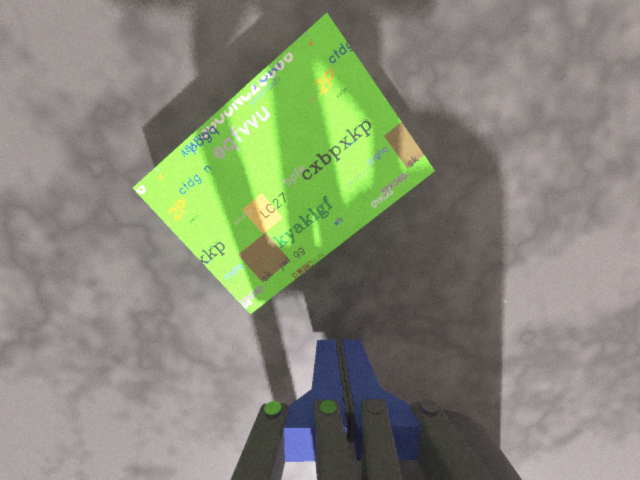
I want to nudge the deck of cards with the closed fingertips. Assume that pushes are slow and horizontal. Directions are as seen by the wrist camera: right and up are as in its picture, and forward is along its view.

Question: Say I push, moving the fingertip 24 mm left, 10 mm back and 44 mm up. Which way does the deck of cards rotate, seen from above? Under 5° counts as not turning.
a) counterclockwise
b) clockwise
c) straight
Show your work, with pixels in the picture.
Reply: The push goes from (338, 351) to (276, 246).
In the picture, it goes mostly up.
The center of mass is at (287, 179).
The push's line passes left of the center of mass.
Pushing up, left of the center of mass, turns it clockwise.
Answer: b
